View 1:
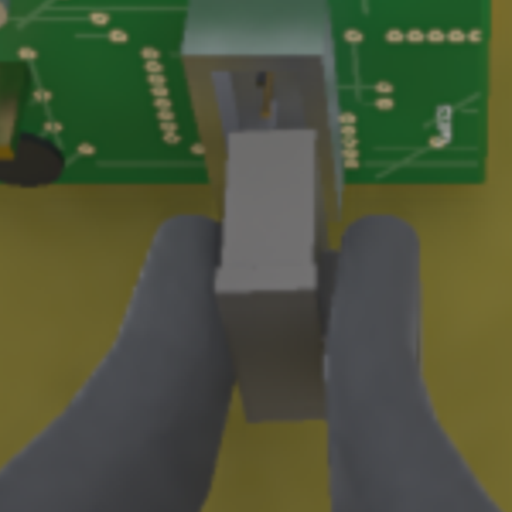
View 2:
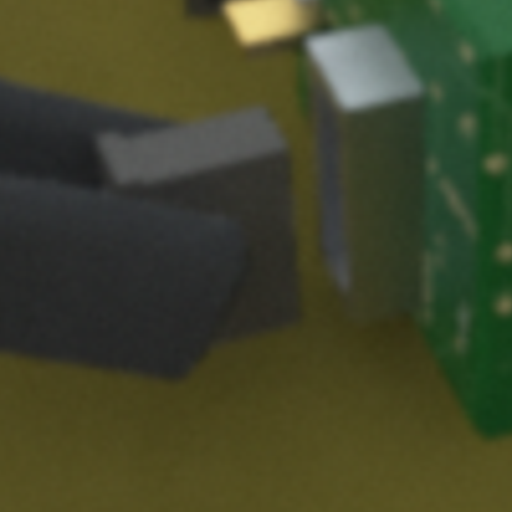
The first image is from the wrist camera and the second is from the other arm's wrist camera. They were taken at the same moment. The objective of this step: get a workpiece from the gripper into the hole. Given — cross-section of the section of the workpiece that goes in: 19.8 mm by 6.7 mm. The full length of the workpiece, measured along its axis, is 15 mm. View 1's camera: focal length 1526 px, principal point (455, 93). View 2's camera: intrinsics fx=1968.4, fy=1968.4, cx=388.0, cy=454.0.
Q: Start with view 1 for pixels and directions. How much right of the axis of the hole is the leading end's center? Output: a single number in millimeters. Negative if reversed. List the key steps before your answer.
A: Leading end at (283, 198), hole at (266, 144)
Gap along the axis ≈ 4.9 mm
Pushed straight in, it lands at (287, 150)
Its miss has a component of 21.0 px right
Scale that way ≈ 11.78 px/mm
Offset = 21.0 / 11.78 = 1.8 mm
Answer: 1.8
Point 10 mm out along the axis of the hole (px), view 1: (257, 244)
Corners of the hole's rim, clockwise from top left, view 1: (211, 71), (298, 71), (316, 209), (239, 209)
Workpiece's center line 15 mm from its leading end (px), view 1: (278, 359)
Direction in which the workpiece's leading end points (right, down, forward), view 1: [-0.04, -0.79, 0.61]
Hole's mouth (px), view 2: (330, 186)
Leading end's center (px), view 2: (284, 217)
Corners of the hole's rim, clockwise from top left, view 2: (314, 72), (338, 116), (346, 294), (323, 249)
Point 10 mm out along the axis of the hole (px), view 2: (224, 210)
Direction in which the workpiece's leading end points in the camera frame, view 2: [0.93, -0.27, 0.25]
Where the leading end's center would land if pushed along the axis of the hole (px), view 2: (336, 205)
